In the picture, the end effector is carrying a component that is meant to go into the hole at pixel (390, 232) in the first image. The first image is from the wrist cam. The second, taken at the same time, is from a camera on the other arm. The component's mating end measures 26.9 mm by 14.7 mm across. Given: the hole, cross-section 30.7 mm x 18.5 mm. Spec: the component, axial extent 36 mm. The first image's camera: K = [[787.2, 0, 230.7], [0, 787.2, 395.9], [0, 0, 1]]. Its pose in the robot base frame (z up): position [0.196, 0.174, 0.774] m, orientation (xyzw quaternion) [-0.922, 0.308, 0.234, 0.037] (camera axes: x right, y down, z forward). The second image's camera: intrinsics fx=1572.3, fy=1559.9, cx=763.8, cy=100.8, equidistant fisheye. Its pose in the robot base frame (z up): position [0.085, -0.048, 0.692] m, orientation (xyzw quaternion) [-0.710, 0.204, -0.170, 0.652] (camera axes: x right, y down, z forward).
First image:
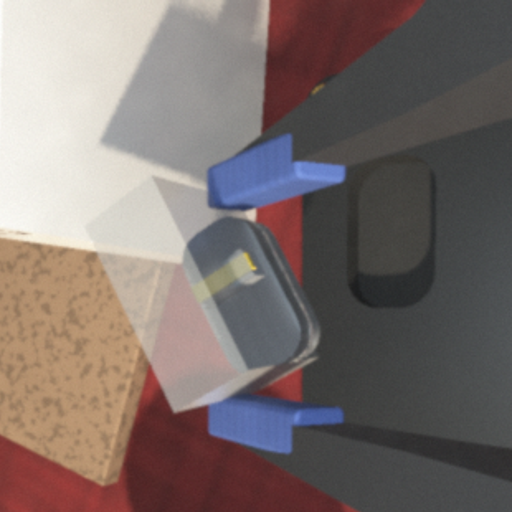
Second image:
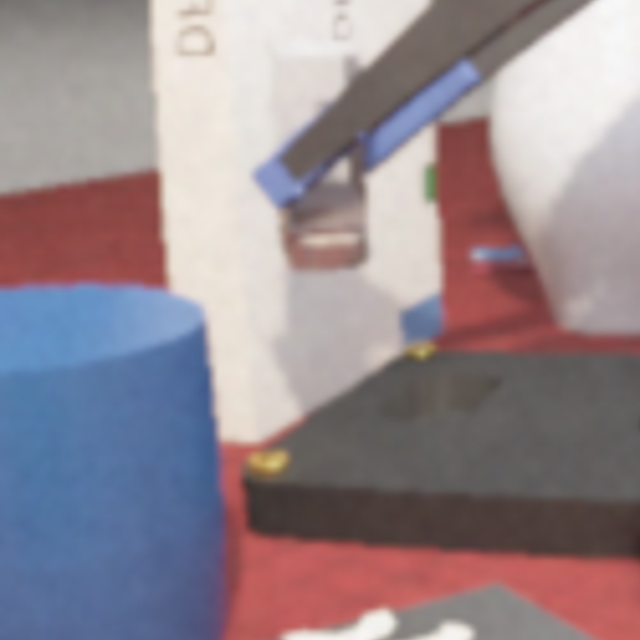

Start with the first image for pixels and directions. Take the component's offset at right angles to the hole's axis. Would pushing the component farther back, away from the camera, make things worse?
Yes
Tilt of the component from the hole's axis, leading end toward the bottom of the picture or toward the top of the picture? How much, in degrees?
Up, 1.4°
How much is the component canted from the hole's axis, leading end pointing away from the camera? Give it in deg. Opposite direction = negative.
1.5
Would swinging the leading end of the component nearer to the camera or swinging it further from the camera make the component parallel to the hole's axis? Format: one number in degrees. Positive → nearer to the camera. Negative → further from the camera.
1.5
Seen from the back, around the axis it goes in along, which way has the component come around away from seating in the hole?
Counterclockwise
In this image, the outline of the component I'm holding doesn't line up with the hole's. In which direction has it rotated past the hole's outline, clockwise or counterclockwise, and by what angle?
Counterclockwise, 28.1°.
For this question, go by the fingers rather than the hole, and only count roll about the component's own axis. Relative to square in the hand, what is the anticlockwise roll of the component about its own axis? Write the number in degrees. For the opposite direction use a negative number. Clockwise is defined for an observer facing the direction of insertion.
28.1
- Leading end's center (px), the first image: x=264, y=296
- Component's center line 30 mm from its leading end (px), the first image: x=184, y=295
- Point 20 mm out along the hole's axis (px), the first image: x=360, y=220
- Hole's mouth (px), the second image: x=440, y=396
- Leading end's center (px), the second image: x=323, y=254
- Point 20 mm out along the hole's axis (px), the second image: x=433, y=290
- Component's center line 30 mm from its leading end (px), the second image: x=314, y=84
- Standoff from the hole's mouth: 29 mm
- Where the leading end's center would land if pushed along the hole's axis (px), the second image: x=336, y=413
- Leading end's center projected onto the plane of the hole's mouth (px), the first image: x=320, y=301
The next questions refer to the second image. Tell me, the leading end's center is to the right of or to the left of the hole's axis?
Left
